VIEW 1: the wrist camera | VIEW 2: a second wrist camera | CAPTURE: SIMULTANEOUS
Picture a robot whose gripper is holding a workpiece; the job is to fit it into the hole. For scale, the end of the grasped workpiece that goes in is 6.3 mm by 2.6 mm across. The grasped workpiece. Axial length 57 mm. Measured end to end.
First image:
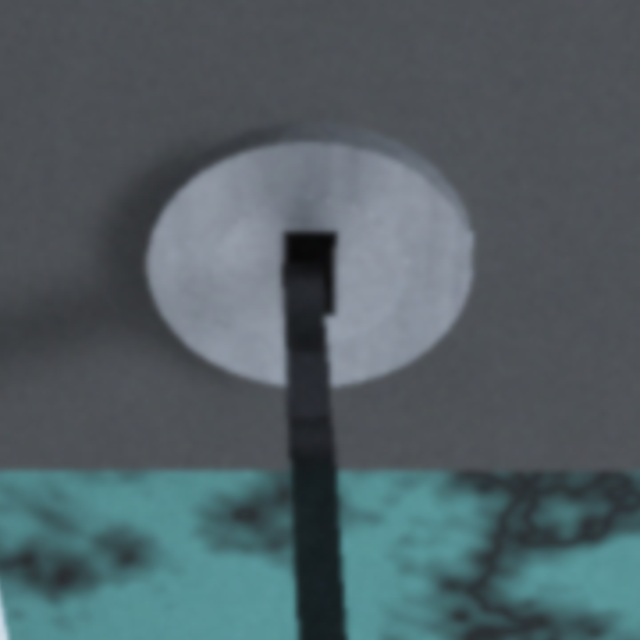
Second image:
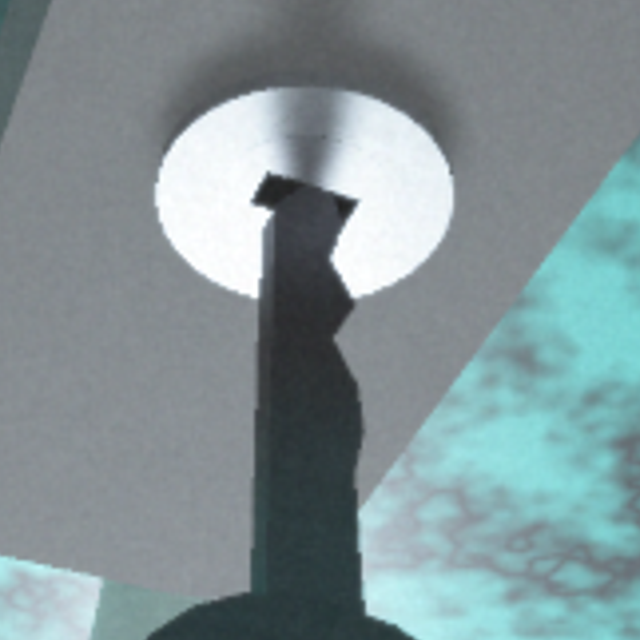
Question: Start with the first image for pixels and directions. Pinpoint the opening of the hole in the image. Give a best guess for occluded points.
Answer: (310, 274)
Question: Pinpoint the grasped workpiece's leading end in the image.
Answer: (301, 274)
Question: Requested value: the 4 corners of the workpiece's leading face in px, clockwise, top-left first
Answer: (281, 263), (322, 261), (322, 284), (281, 285)
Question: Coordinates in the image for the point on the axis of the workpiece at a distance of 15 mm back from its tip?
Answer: (311, 452)
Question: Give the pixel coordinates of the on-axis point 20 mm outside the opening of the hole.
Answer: (308, 521)
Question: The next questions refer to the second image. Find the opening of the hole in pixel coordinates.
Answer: (305, 201)
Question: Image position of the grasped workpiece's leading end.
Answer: (311, 199)
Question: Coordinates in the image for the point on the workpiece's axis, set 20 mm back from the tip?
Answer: (310, 430)
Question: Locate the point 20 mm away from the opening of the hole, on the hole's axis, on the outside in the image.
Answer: (303, 422)
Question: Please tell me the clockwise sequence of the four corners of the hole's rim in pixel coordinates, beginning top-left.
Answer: (266, 170), (361, 199), (342, 231), (248, 203)
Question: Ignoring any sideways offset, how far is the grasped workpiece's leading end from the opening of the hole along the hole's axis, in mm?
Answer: 0.2 mm
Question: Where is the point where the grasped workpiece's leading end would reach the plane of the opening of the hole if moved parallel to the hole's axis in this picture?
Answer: (311, 197)
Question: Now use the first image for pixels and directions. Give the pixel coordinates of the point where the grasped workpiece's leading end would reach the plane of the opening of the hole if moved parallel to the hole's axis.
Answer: (301, 271)
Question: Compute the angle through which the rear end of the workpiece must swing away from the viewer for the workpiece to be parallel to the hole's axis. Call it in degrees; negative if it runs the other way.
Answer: 1
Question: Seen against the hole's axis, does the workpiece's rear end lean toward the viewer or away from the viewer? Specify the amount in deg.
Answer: 1° toward
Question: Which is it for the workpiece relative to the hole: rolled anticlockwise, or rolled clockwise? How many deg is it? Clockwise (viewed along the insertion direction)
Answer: 0°
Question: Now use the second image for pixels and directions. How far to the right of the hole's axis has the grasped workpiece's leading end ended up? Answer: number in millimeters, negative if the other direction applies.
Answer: 0.4
